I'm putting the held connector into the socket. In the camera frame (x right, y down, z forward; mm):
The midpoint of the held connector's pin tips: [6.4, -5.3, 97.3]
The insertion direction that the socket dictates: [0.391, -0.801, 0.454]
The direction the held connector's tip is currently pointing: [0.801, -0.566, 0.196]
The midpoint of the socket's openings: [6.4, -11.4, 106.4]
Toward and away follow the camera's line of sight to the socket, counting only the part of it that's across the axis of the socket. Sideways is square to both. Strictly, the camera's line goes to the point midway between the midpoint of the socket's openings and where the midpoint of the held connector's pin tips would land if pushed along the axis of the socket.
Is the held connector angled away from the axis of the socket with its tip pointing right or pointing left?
Right
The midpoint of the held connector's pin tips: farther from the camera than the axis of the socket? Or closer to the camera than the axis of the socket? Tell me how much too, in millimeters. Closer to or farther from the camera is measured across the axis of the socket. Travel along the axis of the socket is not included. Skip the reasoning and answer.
Closer, 6 mm
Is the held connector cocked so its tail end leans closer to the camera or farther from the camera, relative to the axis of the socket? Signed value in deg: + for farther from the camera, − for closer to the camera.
13
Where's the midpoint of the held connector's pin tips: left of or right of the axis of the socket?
Right
